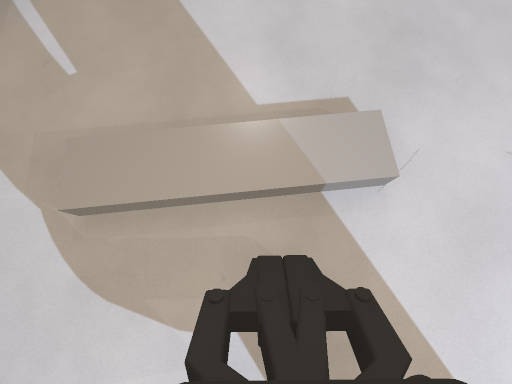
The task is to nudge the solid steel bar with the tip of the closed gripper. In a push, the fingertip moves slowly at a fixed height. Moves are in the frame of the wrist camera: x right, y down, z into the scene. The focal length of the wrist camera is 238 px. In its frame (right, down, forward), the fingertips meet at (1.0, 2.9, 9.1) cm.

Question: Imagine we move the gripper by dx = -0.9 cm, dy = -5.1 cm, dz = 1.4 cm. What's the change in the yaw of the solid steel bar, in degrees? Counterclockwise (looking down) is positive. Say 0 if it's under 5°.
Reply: 20

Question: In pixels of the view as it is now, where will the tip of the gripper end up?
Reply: (257, 141)

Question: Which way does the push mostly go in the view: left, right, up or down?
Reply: up

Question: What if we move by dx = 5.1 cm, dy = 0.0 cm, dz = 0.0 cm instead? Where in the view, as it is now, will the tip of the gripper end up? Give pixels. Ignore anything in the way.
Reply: (416, 267)

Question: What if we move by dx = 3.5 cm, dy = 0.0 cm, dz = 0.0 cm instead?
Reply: (372, 267)
